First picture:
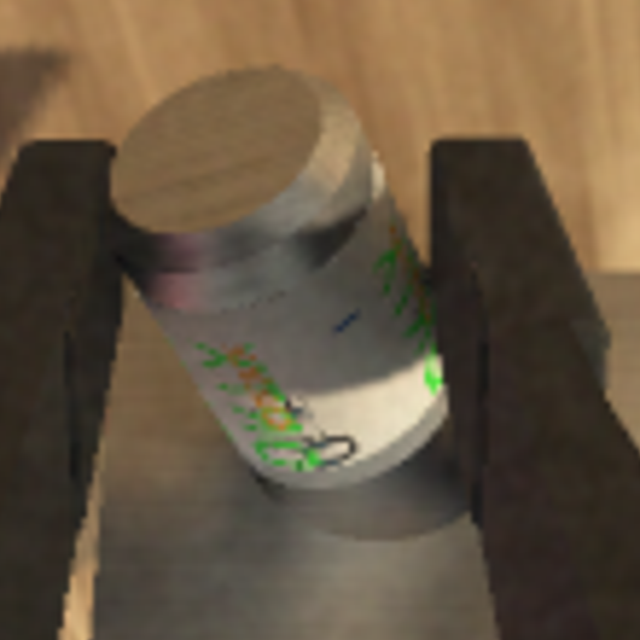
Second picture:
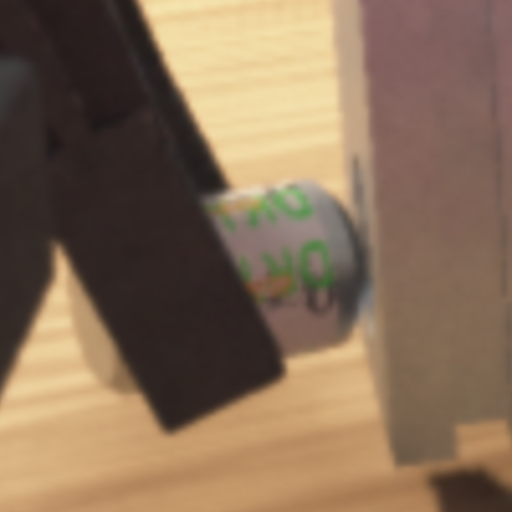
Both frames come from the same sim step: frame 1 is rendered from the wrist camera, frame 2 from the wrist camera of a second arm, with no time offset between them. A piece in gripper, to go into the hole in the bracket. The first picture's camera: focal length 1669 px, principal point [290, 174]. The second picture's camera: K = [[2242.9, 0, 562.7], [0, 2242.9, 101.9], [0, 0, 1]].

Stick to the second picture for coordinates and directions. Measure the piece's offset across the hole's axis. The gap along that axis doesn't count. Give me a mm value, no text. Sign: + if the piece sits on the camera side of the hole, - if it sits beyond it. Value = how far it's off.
1.8
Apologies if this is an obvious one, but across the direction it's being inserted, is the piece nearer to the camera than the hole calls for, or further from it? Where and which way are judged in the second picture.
nearer
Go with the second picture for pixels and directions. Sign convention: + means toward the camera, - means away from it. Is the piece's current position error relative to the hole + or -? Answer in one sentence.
The error is +.
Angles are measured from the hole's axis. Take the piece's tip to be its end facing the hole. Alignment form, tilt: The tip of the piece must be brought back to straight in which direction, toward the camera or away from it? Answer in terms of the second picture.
The tip must be brought back 19.3° toward the camera.
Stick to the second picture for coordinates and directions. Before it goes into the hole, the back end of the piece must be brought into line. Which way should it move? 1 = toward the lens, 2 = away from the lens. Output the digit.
2
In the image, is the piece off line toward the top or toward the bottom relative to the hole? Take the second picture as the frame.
Toward the bottom
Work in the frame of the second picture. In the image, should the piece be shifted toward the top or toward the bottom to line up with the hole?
Toward the top
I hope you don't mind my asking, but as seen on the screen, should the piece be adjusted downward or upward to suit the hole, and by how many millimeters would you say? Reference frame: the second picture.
Upward, 1.5 mm
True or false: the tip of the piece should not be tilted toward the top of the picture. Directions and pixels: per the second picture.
True
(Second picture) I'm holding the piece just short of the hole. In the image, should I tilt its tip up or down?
Down
